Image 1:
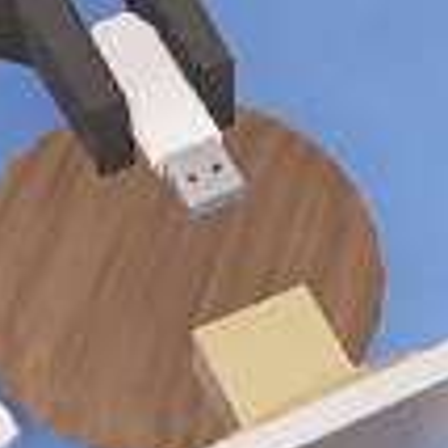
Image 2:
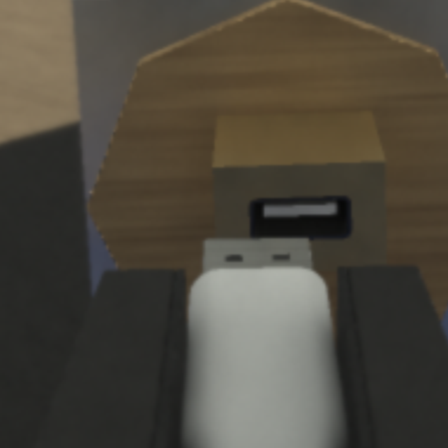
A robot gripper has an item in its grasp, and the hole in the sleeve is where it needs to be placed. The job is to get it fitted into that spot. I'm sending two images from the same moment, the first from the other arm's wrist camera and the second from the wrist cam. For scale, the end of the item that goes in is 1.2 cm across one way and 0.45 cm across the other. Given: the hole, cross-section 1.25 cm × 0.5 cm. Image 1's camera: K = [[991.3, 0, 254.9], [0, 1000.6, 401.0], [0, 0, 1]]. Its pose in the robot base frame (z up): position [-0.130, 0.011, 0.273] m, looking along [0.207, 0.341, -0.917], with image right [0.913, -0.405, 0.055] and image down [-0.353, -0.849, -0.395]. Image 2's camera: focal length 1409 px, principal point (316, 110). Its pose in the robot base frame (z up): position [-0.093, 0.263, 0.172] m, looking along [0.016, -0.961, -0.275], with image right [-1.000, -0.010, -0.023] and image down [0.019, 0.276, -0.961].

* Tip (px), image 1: (218, 202)
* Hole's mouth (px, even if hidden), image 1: (247, 326)
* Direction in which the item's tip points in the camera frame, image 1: [0.47, 0.81, -0.36]
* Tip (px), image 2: (256, 256)
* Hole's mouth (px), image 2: (300, 218)
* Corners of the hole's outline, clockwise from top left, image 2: (252, 202), (347, 199), (348, 234), (254, 238)
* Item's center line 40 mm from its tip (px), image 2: (264, 439)
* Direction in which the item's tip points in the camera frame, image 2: [-0.06, -0.30, 0.95]
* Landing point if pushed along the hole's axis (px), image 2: (256, 186)
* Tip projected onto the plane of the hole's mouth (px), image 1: (275, 303)

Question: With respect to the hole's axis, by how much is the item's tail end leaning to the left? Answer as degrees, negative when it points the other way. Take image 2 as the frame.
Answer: -1

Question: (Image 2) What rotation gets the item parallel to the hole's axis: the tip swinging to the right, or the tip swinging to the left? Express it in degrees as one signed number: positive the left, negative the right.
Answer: -1

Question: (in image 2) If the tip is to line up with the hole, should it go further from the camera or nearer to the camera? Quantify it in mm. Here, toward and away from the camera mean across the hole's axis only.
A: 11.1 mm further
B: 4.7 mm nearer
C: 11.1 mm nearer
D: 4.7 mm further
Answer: D

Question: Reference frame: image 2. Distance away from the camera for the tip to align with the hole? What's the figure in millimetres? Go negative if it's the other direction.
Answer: 4.7

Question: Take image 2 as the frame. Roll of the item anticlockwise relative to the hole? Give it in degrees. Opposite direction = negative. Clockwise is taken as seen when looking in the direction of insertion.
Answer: -1

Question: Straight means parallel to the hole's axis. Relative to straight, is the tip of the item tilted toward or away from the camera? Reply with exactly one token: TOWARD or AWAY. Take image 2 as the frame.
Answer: TOWARD

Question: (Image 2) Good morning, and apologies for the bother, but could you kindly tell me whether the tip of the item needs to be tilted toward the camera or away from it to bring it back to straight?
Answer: Away

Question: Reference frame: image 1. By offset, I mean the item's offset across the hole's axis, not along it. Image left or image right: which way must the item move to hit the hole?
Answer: Image left

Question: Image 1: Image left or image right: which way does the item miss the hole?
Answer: Image right
